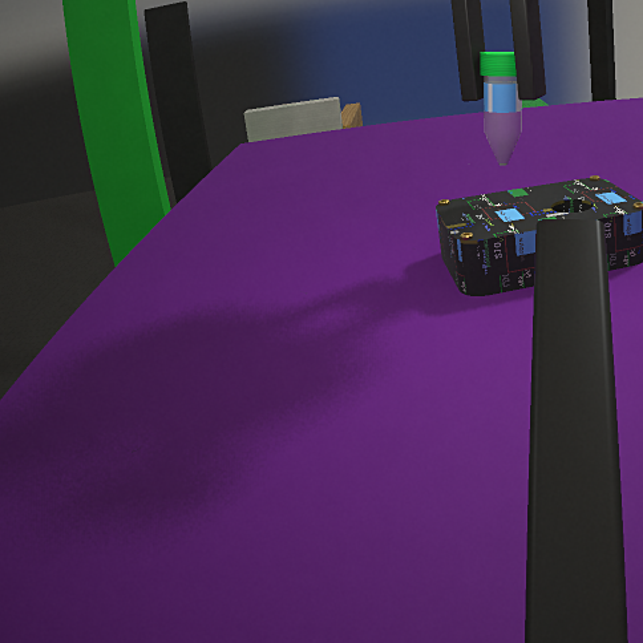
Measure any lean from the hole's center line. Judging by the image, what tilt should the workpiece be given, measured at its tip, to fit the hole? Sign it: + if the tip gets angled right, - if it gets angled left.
4°
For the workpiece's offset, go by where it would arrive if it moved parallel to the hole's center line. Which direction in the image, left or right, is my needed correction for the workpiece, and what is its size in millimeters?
Right, 33.2 mm
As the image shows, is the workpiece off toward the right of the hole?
No
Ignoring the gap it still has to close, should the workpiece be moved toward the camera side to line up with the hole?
Yes
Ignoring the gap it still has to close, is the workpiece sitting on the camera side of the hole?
No
